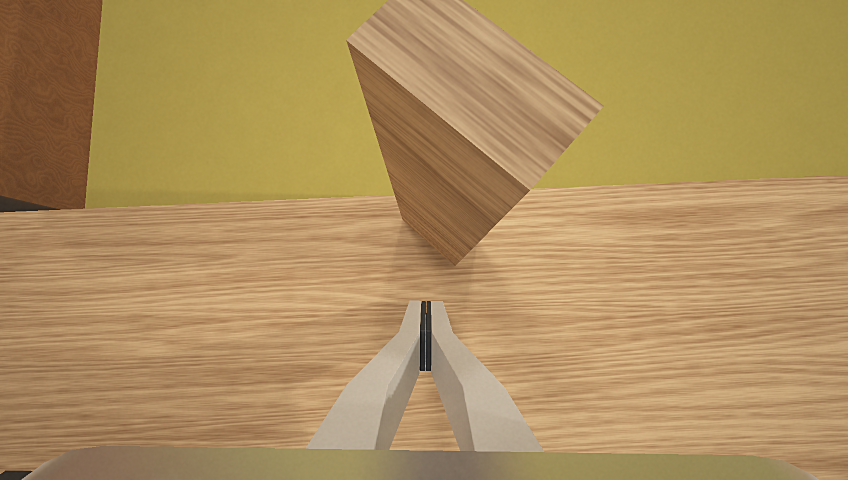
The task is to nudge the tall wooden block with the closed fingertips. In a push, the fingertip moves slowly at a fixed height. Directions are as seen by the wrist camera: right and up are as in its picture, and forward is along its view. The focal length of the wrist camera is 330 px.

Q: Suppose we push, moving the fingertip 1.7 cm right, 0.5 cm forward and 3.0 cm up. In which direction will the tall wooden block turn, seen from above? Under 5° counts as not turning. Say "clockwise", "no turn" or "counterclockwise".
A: counterclockwise

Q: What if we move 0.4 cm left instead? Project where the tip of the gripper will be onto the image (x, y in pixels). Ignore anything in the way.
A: (415, 317)

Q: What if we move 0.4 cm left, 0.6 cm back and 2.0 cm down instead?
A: (415, 371)

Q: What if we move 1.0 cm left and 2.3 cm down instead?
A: (400, 374)

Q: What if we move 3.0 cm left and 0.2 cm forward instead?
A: (353, 316)

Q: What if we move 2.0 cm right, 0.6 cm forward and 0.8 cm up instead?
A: (472, 296)
